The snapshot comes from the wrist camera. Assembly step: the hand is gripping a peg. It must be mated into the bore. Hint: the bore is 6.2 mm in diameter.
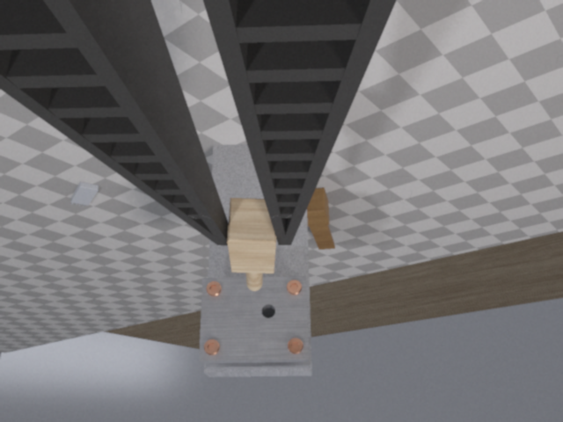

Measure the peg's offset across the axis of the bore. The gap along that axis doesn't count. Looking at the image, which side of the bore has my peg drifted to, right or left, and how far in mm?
Left, 2.8 mm
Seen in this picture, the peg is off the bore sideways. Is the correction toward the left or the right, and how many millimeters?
Toward the right, 2.8 mm
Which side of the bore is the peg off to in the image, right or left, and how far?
Left, 2.8 mm
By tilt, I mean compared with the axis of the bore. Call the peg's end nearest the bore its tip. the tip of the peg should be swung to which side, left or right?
right
